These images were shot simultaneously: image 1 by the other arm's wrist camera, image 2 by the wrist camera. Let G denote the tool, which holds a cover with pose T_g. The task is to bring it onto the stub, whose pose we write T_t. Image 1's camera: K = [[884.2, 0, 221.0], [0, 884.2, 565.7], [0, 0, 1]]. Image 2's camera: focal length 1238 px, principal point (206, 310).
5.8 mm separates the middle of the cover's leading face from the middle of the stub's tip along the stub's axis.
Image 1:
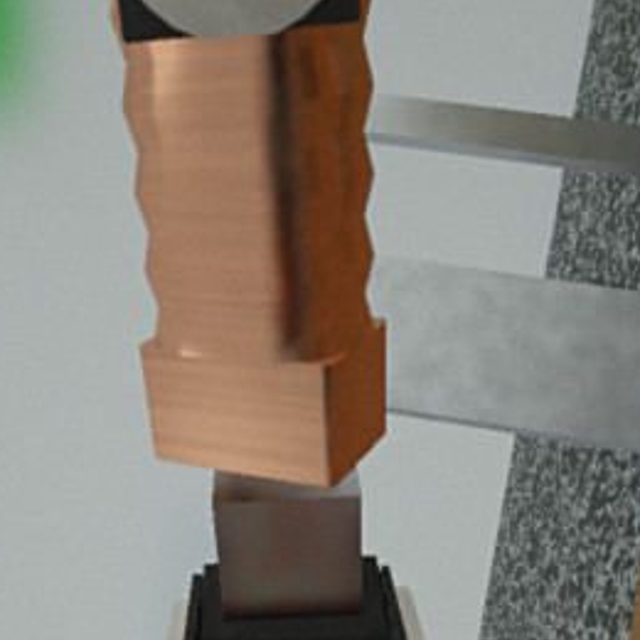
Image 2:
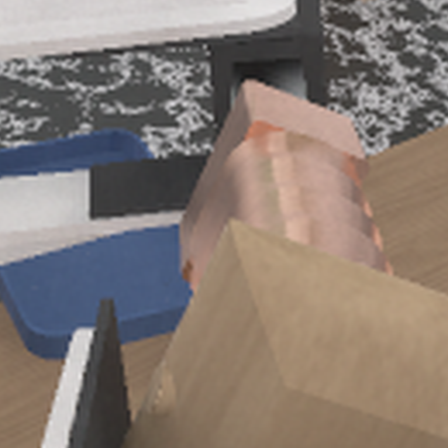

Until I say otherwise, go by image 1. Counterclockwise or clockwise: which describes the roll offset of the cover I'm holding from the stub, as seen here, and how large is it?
Clockwise, 28°.
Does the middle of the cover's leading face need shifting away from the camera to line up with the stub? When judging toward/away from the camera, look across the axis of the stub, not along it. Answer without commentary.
Yes
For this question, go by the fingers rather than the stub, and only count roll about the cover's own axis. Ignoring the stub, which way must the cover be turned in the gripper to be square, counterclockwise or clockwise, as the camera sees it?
It must be turned counterclockwise in the gripper.
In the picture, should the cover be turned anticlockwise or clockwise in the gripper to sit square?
anticlockwise
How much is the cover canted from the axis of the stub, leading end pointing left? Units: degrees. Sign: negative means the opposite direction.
-1
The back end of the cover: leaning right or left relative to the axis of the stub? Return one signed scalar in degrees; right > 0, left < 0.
-1
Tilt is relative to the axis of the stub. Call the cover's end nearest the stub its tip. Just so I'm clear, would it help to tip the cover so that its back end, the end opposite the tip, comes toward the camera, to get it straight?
Yes
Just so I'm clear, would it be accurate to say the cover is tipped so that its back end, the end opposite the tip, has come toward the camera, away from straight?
No
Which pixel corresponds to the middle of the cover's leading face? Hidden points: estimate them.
(270, 446)
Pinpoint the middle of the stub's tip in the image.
(285, 477)
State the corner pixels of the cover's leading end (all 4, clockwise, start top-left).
(151, 460), (218, 410), (389, 432), (335, 490)
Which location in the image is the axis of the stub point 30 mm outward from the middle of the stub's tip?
(274, 262)
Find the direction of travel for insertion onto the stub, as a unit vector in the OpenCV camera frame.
[0.09, 0.80, 0.59]
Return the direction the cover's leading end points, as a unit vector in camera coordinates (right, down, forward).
[0.09, 0.85, 0.52]
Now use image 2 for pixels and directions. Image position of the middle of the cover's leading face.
(264, 175)
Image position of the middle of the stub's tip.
(272, 169)
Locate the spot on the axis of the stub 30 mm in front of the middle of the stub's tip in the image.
(276, 264)
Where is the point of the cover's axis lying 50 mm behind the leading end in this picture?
(300, 354)
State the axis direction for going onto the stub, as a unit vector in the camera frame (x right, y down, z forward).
[0.03, -0.53, 0.85]
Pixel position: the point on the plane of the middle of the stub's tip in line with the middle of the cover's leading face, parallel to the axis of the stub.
(263, 159)
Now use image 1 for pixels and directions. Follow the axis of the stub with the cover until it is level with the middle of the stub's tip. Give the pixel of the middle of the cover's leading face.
(272, 483)
